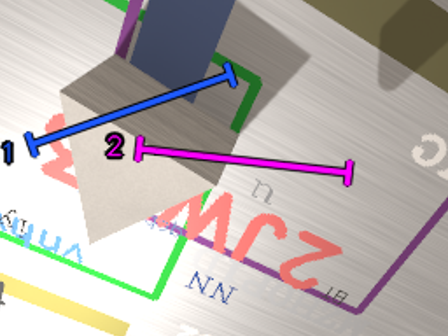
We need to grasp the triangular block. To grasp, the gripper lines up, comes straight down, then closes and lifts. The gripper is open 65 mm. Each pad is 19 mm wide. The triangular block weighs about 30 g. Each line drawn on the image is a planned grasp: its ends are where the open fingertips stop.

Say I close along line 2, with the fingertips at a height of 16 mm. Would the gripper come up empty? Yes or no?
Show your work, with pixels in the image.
Open fingertips: [139, 148] and [348, 172]
Way in: a finger hits the triangular block at [108, 158].
Answer: Yes
